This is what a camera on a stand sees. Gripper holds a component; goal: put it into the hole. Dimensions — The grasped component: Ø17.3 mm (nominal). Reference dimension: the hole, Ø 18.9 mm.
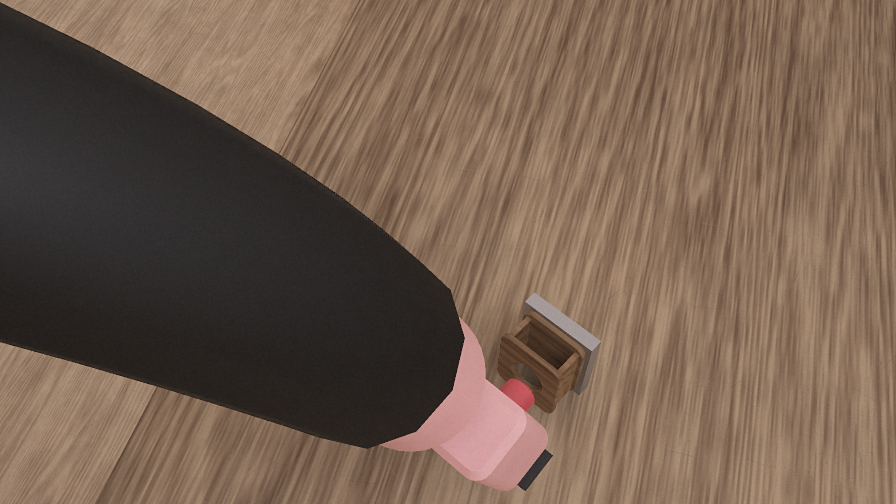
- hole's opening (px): (526, 377)
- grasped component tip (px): (522, 390)
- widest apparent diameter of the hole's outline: 36 px
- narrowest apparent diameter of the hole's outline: 15 px
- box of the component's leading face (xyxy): [511, 378, 534, 401]
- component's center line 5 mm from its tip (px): (516, 396)
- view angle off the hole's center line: 65°
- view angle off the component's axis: 64°
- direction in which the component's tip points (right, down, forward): [0.66, -0.58, 0.47]
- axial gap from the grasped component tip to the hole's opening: 12 mm
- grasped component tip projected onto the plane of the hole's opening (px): (537, 374)
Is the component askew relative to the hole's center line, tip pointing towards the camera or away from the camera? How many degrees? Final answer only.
1° away
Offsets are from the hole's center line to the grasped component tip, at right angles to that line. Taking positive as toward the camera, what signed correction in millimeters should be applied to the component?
-12 mm
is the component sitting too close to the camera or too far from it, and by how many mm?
too close to the camera, 12 mm
